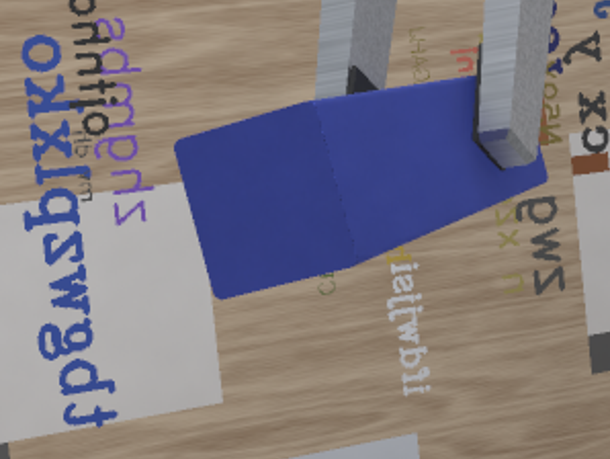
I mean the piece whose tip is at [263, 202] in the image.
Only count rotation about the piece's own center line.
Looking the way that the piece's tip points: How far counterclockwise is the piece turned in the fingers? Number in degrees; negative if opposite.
-6

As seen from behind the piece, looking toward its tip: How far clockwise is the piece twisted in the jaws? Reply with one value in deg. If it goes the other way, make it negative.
6

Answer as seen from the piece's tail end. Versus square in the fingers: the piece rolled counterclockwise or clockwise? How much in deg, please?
6° clockwise

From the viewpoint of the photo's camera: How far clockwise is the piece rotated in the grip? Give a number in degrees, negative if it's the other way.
-6
